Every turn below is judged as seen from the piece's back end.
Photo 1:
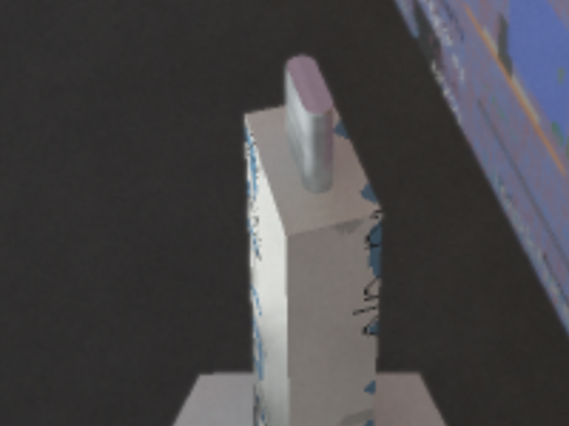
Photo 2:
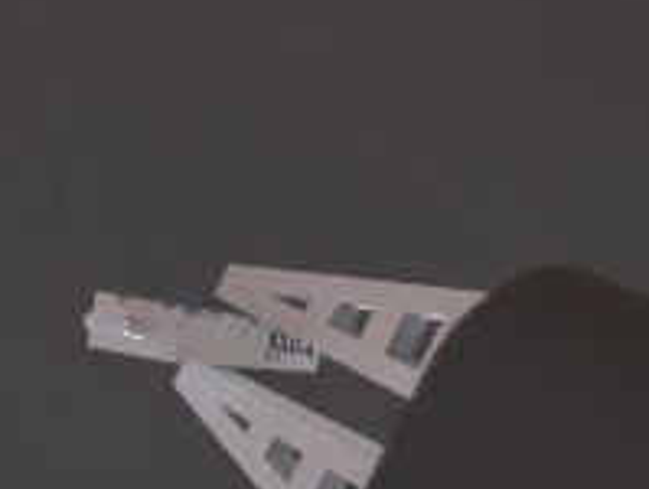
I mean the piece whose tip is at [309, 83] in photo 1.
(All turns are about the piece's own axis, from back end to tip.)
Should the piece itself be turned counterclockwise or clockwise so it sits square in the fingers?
Counterclockwise
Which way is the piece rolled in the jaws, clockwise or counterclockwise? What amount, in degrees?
Clockwise, 16 degrees
